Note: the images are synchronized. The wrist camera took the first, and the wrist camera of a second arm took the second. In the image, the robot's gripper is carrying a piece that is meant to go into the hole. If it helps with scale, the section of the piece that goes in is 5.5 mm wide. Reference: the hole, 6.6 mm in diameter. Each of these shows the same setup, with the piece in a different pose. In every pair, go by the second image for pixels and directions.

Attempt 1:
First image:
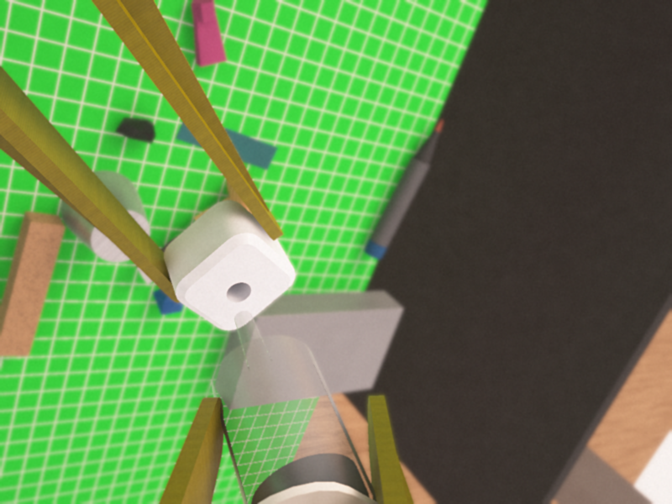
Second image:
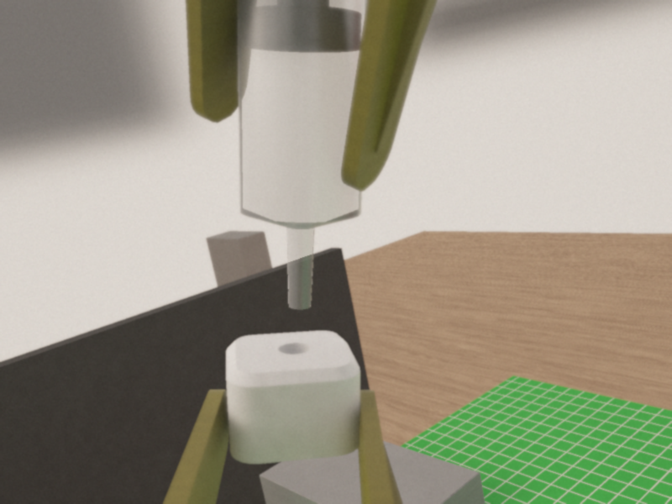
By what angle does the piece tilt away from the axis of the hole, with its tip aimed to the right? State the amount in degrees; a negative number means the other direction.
-2
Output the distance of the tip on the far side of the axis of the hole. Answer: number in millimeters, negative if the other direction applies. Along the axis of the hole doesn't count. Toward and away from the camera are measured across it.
-1
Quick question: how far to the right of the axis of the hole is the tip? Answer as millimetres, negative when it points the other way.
1
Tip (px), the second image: (299, 306)
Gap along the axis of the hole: 9 mm

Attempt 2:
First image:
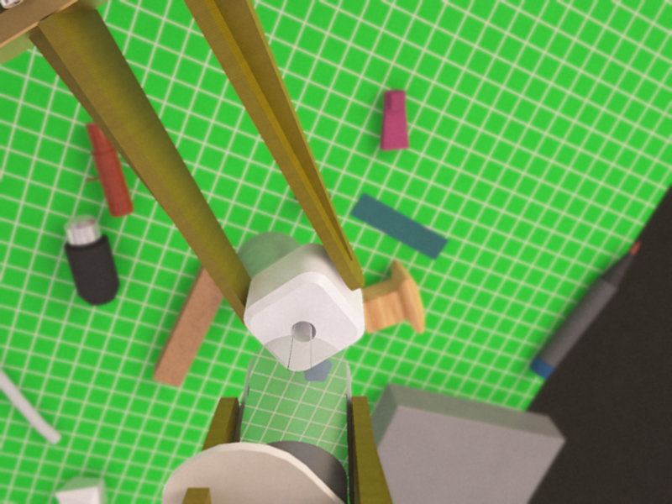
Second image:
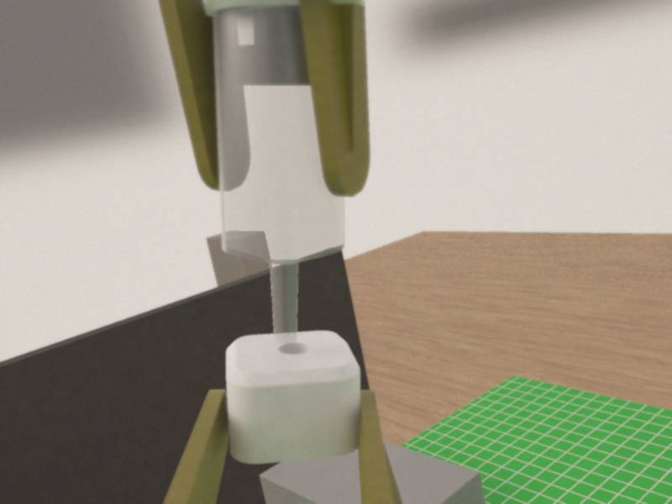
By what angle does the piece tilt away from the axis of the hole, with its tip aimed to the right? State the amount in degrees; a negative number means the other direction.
-1
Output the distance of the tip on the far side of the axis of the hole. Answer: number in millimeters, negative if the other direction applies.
-3
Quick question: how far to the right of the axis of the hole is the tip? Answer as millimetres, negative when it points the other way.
-2
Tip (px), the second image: (285, 339)
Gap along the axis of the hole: 3 mm

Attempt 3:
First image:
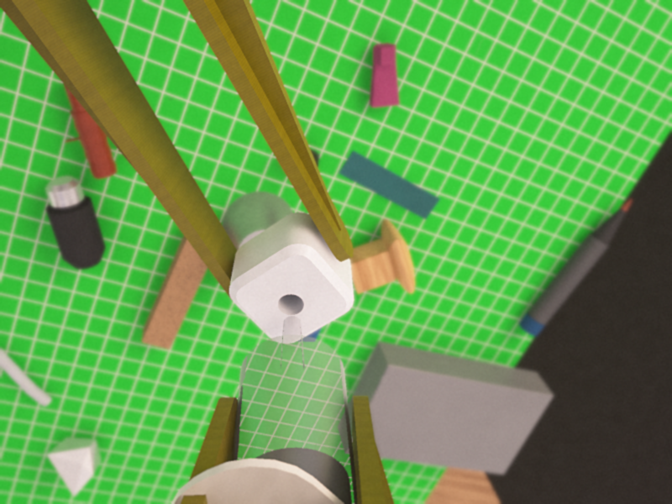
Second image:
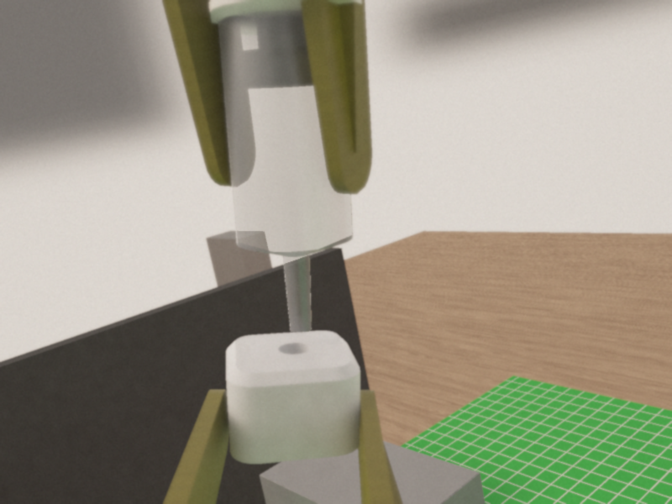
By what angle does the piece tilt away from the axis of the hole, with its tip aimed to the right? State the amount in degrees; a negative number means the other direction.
2
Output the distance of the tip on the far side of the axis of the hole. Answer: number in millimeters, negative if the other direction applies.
3
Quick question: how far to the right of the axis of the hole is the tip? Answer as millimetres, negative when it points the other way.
1
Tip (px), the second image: (300, 329)
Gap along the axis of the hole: 3 mm

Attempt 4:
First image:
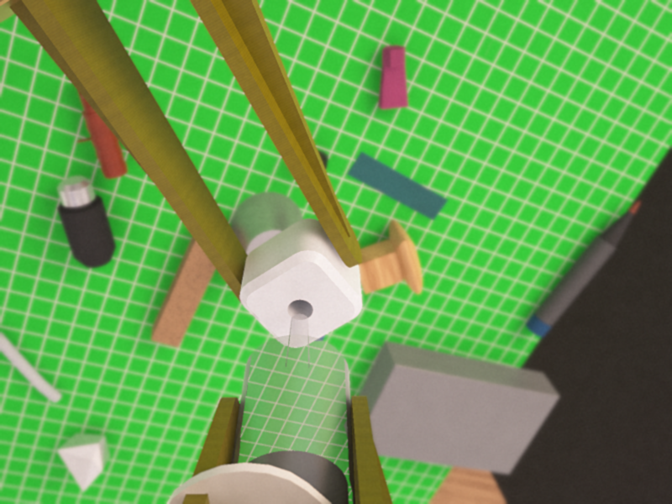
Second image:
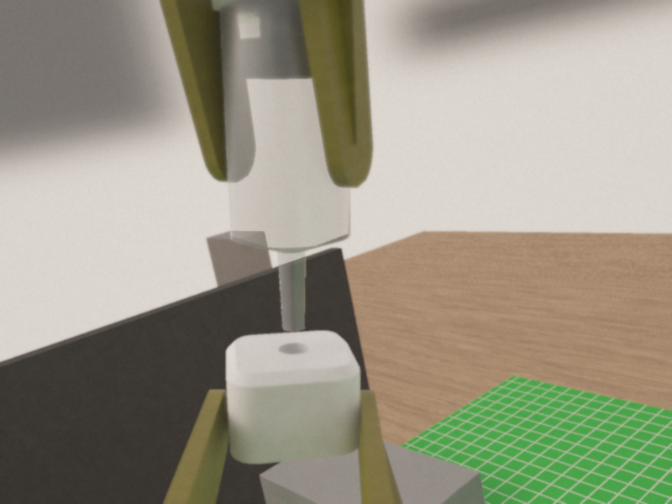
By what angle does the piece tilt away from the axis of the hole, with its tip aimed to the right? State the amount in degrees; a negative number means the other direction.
0
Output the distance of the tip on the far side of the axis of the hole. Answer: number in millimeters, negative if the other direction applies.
0
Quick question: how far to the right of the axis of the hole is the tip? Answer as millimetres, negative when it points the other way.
0
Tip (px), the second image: (293, 328)
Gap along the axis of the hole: 4 mm

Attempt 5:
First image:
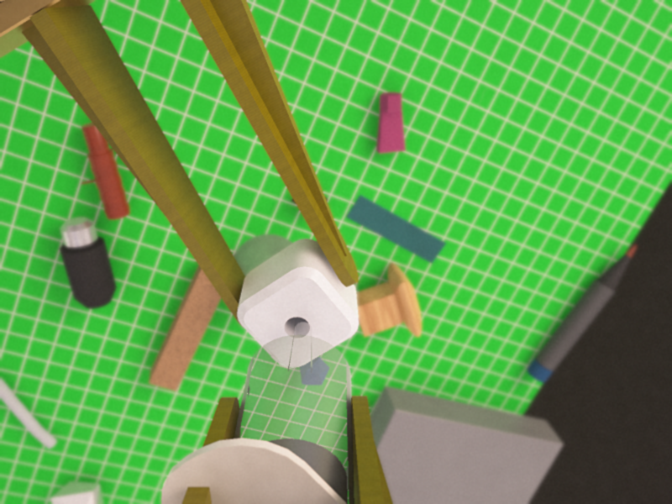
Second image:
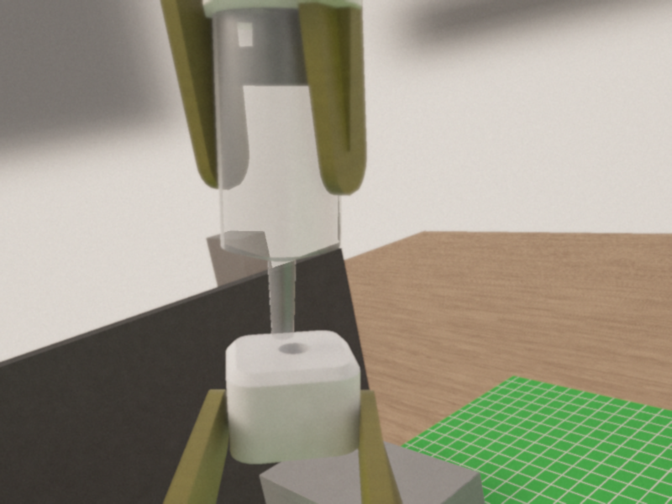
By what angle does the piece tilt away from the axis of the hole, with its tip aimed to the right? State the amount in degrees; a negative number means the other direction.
-1
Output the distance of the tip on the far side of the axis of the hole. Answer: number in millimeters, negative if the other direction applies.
0
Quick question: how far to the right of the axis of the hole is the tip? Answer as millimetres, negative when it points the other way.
-2
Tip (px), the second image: (282, 336)
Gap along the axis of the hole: 3 mm
